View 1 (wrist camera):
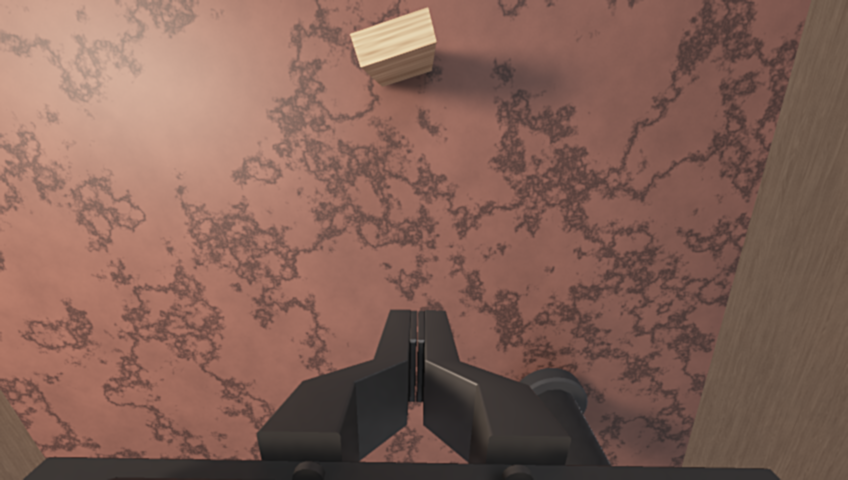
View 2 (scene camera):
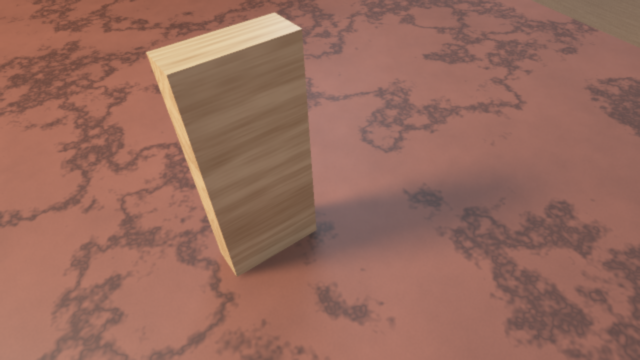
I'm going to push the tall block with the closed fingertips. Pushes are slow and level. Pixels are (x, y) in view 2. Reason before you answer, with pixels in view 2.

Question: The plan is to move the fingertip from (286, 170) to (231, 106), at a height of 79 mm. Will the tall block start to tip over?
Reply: Center of mass: (253, 163)
The push is 79 mm up, and the edge of the base is 9 mm past the center of mass.
Tipping takes table friction over about 0.1, and most tables have more.
Answer: Yes.
